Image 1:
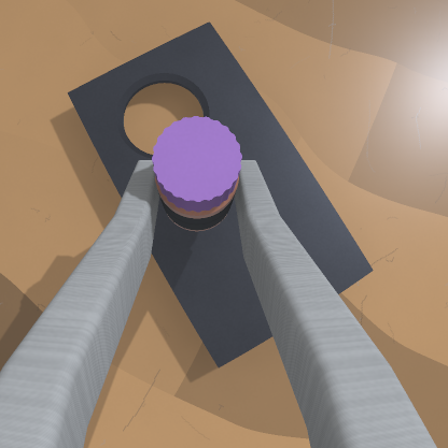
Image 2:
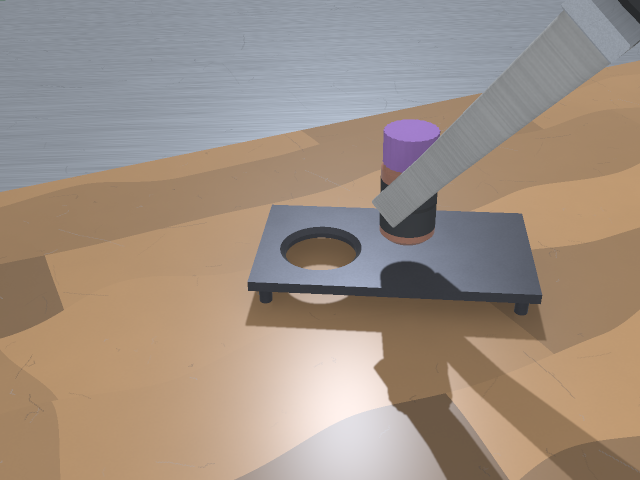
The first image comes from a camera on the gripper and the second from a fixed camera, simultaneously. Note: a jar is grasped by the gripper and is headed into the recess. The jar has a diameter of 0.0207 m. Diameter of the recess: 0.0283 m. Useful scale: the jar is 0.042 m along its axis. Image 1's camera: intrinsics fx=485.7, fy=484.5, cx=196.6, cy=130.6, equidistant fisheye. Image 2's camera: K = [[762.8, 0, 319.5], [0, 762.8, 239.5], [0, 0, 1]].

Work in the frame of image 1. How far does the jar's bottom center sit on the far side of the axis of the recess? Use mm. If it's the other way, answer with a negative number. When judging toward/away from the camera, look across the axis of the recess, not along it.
-33
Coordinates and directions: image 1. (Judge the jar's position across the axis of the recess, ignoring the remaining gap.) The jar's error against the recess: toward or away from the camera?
Toward
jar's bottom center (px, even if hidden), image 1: (197, 198)
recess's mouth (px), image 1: (162, 114)
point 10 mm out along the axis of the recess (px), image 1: (160, 103)
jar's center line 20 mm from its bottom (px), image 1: (197, 182)
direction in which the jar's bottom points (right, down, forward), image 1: [0.00, 0.34, 0.94]
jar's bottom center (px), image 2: (406, 233)
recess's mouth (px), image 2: (320, 247)
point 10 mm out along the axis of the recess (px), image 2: (320, 225)
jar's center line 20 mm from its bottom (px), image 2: (409, 186)
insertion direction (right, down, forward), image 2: [0.02, 0.85, 0.52]
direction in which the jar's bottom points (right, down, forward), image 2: [0.02, 0.85, 0.52]
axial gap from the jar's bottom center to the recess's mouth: 11 mm
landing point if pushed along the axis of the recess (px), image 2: (405, 258)
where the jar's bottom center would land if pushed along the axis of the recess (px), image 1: (197, 205)
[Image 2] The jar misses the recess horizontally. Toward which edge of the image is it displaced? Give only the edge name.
right
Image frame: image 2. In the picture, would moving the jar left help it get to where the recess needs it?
Yes
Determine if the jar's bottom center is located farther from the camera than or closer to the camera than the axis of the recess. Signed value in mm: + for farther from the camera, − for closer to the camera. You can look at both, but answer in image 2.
-7
